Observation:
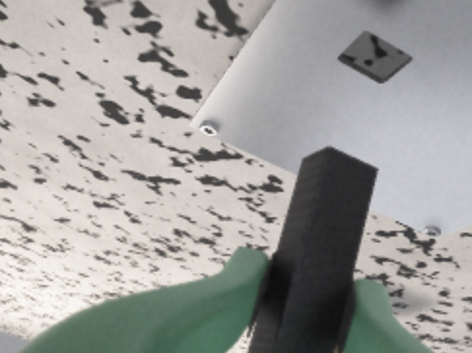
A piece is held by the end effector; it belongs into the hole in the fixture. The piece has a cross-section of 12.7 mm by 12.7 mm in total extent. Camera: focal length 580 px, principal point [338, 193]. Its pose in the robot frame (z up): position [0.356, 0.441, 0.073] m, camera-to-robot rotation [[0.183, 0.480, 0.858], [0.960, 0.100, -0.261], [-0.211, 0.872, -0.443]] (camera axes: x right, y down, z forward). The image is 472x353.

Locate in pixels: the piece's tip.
[339, 163]
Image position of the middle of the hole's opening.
[374, 58]
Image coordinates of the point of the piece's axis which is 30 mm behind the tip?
[303, 300]
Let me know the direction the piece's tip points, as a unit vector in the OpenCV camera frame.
[0.24, -0.92, 0.31]
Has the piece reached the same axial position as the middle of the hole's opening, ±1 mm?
no
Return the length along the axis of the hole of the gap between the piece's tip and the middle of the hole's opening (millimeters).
26.9 mm
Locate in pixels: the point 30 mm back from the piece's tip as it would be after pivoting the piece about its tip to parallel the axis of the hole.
[306, 296]
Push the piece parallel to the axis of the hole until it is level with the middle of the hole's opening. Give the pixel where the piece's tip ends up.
[363, 67]
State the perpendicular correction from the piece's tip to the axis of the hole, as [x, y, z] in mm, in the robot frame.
[-3.0, 3.0, 0.0]
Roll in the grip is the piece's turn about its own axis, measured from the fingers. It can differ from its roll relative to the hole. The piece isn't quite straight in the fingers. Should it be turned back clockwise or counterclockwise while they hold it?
It should be turned back counterclockwise, 23 degrees.
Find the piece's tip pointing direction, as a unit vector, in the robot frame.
[-0.13, 0.05, -0.99]
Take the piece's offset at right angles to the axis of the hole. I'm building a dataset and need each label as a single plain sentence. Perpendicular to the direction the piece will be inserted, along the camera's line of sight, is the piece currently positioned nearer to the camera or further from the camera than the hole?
It is positioned further from the camera.
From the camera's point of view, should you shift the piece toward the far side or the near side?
The near side
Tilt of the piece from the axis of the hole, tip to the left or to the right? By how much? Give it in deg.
right, 1°
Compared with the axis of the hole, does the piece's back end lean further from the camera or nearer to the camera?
further
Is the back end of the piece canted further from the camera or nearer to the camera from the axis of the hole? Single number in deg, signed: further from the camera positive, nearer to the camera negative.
8
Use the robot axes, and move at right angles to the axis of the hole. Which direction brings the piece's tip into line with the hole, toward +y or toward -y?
+y
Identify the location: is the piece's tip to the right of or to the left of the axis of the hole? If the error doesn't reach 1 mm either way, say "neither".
left
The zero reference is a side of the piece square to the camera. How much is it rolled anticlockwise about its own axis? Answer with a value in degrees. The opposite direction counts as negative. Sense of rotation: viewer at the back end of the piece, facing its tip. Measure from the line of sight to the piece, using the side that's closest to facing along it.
-25
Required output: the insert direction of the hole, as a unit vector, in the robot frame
[0.00, 0.00, -1.00]
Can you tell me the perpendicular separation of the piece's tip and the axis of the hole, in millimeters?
4.3 mm
